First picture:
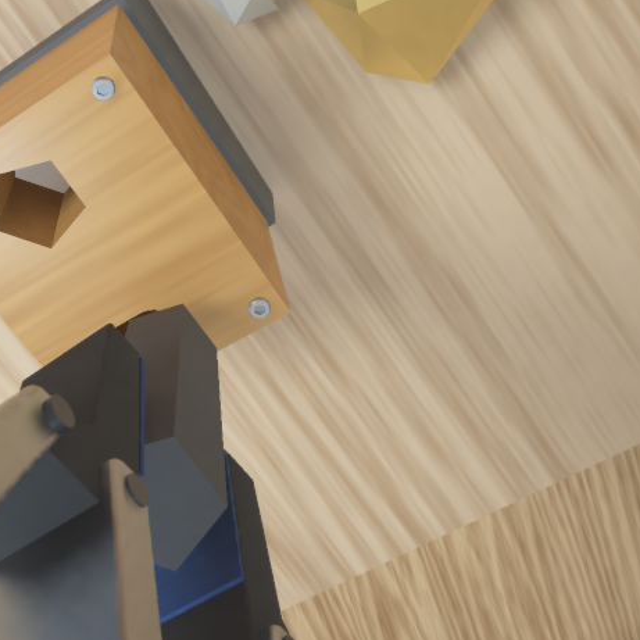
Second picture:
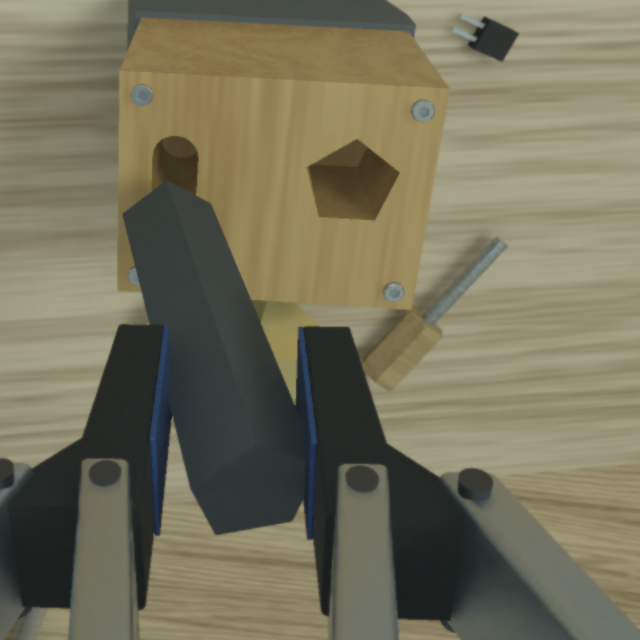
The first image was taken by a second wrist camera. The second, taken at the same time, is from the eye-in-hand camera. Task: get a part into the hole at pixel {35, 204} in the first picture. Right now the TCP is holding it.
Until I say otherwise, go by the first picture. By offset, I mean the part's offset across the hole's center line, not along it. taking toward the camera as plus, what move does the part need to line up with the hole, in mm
+28.2 mm
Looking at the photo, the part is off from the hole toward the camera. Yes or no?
No
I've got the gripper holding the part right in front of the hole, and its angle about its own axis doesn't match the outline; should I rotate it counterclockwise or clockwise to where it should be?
Rotate it 4° clockwise.
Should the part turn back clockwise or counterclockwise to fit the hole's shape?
clockwise
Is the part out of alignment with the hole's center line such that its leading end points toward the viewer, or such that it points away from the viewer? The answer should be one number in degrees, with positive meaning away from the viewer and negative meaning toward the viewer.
15
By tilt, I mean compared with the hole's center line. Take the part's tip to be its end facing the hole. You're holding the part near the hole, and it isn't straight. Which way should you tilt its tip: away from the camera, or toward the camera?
toward
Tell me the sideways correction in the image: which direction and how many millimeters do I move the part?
Left, 34.7 mm
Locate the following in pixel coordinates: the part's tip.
(168,347)
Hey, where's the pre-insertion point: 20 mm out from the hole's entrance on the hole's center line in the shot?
(24,242)
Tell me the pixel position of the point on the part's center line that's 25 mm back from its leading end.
(164,382)
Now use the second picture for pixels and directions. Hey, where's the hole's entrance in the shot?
(351,183)
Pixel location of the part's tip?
(167,220)
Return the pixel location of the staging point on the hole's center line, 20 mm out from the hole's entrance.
(362,220)
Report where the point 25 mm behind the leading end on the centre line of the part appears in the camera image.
(188,284)
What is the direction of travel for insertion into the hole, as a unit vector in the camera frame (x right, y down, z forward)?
[0.06, -0.40, 0.91]
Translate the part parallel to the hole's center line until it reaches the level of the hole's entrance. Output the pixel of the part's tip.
(170,202)
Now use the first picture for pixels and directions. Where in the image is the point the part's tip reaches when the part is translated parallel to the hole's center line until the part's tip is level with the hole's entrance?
(167,325)
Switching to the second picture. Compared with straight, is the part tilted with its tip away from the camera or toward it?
It's tilted with its tip toward the camera.
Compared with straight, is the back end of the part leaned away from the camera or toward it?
Away from the camera
